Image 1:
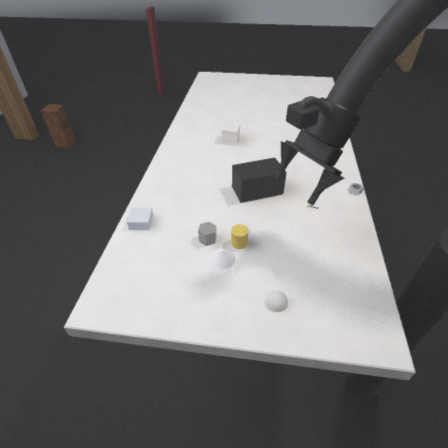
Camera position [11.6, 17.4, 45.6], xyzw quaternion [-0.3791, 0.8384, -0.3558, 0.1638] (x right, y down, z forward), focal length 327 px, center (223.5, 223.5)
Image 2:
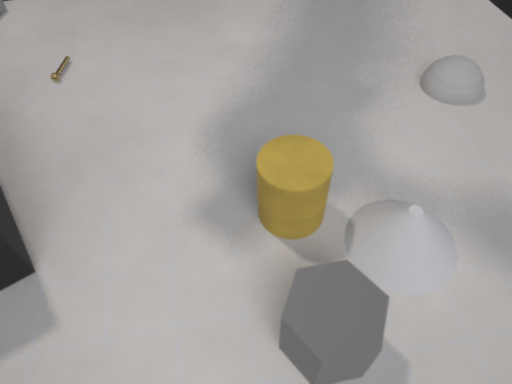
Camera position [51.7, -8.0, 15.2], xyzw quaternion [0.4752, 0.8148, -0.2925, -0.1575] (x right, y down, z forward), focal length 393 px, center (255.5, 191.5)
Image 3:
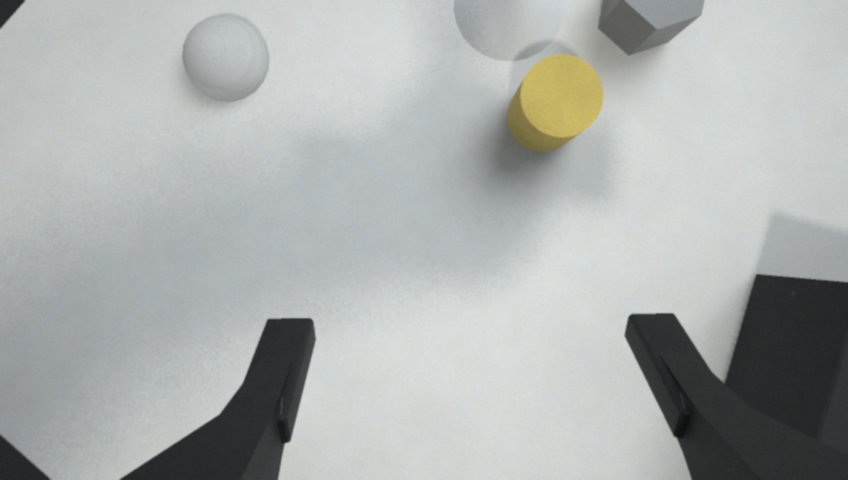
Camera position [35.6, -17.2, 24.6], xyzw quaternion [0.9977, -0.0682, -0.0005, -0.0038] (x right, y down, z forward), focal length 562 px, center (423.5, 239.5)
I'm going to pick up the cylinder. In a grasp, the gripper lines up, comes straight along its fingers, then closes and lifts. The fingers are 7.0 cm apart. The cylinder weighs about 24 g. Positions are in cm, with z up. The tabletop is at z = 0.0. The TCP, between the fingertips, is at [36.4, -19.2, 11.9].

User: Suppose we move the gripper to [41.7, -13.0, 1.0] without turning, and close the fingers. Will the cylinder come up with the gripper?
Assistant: Yes

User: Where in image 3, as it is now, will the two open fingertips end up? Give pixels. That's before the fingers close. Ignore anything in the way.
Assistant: [470, 126] and [636, 124]

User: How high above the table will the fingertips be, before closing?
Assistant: 1.0 cm

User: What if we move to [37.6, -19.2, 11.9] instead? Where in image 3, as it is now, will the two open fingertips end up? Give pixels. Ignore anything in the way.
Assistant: [368, 321] and [678, 317]

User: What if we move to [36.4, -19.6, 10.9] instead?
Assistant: [325, 337] and [612, 334]

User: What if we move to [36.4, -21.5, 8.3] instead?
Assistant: [350, 387] and [591, 383]

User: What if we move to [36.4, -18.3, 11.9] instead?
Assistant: [309, 289] and [619, 285]
